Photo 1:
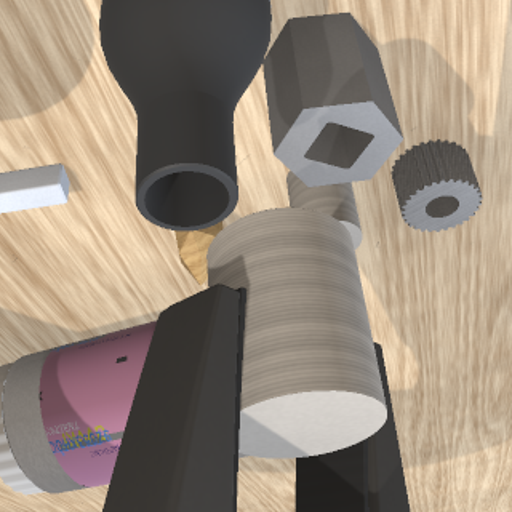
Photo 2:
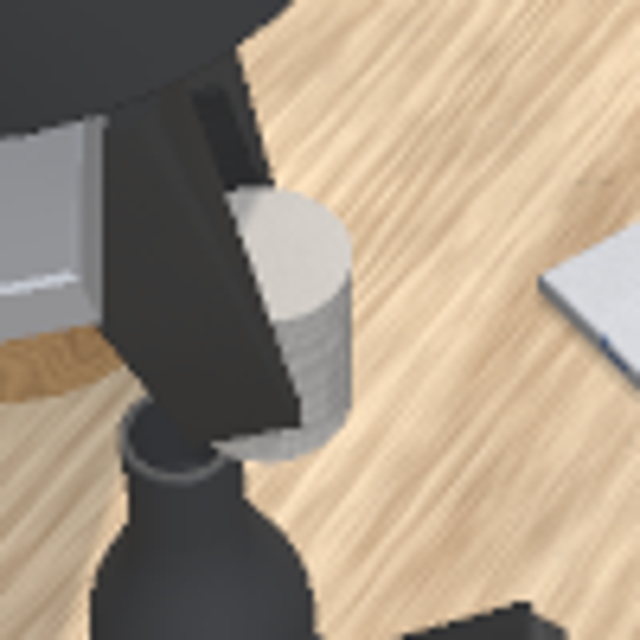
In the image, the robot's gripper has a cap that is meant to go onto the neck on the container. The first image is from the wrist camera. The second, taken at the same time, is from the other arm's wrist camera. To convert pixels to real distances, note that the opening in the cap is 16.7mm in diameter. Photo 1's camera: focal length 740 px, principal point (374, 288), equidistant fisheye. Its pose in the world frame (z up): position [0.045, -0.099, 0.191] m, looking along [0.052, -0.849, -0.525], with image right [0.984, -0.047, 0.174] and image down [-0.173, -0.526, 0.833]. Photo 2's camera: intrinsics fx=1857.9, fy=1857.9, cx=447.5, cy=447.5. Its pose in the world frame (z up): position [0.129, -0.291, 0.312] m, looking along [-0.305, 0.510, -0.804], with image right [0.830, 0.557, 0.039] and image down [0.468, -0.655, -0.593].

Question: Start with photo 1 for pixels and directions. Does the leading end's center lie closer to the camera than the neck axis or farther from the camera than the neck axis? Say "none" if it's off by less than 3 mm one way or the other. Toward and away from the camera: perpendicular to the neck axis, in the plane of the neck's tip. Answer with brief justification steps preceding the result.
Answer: Photo 1: leading end at (280, 253), neck at (186, 200)
Photo 2: leading end at (269, 397), neck at (179, 432)
Let g be the gap along the axis, d the offset away from photo 1's camera, and s the offset to the right in photo 1
s ≈ 13.0 mm
In photo 1 it looks 7.7 mm out along the axis: 0.76 g + 0.64 d - 0.05 s = 7.7
In photo 2 it looks 2.9 mm out along the axis: 0.61 g - 0.47 d - 0.64 s = 2.9
Solving: g = 14.9 mm, d = -4.6 mm
=> Closer
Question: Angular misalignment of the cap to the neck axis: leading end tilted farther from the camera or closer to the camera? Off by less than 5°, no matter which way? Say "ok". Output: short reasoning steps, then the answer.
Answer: If it were straight, the cap would be seen about 54° from end-on
It's seen about 54° from end-on
Its tail end leans 54 - 54 = 0°
=> ok
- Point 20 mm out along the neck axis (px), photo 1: (191, 310)
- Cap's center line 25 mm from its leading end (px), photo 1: (303, 419)
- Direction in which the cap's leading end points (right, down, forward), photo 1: [-0.18, -0.83, 0.53]
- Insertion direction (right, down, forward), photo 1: [-0.17, -0.83, 0.53]
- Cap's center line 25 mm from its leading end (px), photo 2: (261, 260)
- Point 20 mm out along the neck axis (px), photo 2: (166, 333)
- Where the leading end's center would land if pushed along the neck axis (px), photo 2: (273, 468)
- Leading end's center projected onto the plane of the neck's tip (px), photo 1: (270, 173)
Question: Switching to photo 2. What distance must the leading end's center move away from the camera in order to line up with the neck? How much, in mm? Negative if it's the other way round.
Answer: 7.3
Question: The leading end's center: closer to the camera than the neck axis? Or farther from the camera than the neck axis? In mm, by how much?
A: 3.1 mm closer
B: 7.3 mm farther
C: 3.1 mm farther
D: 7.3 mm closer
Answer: D
